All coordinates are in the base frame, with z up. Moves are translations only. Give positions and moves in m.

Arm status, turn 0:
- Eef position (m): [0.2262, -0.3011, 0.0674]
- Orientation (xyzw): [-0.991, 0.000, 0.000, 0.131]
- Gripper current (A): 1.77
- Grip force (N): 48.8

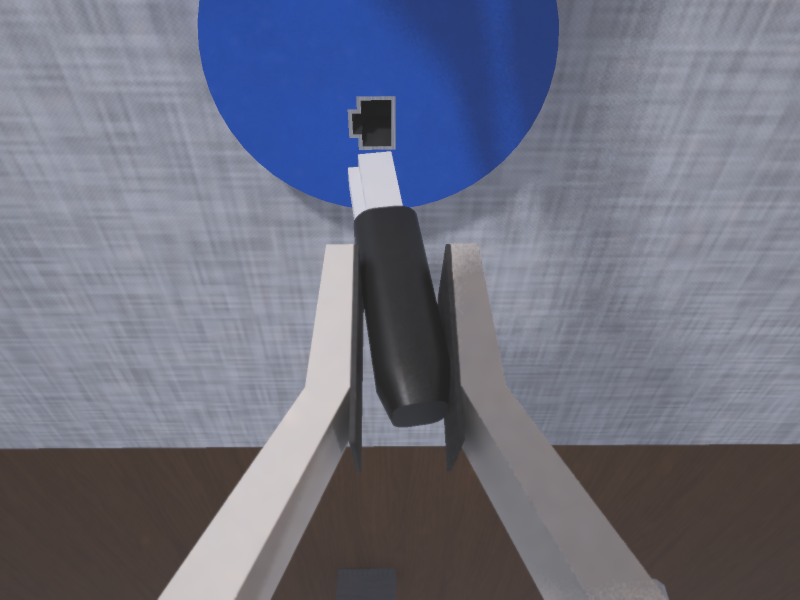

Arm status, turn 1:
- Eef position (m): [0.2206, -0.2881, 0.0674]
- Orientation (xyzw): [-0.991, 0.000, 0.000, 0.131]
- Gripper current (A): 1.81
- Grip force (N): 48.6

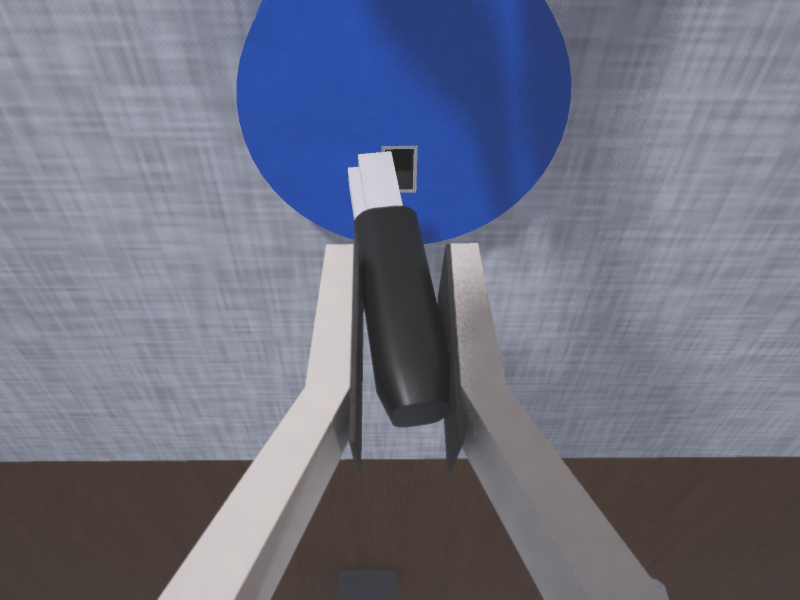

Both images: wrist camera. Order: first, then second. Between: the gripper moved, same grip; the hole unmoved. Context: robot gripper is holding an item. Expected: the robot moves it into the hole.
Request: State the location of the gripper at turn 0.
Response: [0.2262, -0.3011, 0.0674]
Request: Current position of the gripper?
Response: [0.2206, -0.2881, 0.0674]
